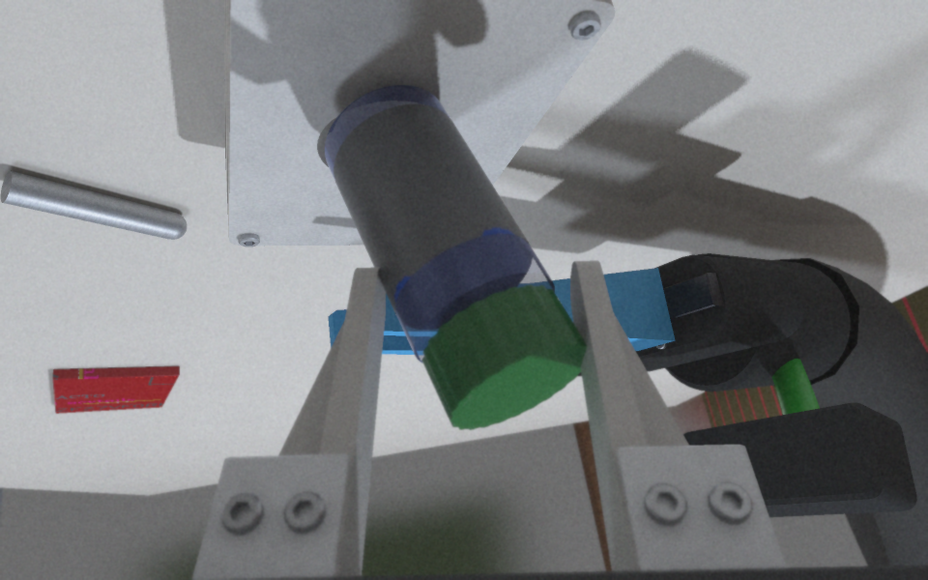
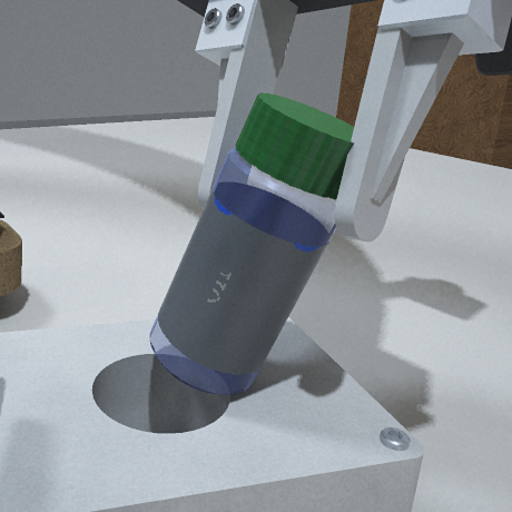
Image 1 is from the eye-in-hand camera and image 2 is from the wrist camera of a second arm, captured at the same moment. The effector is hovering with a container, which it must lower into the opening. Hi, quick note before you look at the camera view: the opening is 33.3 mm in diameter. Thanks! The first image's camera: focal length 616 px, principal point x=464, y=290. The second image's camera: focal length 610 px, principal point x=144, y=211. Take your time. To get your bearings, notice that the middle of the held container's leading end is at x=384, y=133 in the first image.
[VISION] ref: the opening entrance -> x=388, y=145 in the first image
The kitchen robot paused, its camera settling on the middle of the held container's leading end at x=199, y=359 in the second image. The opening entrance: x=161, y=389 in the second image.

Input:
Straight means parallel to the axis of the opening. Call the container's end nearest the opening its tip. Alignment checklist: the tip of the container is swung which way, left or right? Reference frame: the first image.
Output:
left
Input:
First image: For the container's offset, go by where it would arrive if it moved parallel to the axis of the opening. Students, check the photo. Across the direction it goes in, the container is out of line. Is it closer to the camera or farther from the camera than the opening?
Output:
Closer
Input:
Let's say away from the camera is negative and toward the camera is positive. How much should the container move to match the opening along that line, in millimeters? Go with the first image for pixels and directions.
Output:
-11.6 mm
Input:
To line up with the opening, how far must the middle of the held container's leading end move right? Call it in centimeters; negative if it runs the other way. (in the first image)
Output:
0.05
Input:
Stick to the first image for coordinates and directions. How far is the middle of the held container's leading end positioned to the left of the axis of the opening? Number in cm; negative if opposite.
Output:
0.05
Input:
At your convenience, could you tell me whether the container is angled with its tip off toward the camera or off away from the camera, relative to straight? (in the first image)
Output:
Away
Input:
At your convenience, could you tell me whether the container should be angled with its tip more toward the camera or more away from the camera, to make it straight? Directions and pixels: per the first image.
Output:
Toward
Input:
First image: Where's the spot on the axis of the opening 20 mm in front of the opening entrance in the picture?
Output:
x=398, y=219
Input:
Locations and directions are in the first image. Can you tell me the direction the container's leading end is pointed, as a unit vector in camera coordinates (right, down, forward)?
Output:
[-0.42, -0.78, 0.47]
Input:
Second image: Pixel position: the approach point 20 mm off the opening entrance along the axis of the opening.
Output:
x=165, y=314
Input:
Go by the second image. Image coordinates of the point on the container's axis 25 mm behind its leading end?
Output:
x=238, y=277
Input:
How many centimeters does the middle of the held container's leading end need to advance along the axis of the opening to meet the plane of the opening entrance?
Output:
0.46 cm
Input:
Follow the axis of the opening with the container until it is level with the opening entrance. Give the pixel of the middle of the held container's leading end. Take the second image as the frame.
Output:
x=197, y=375
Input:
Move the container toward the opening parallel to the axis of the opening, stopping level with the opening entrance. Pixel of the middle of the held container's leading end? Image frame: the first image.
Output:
x=381, y=116
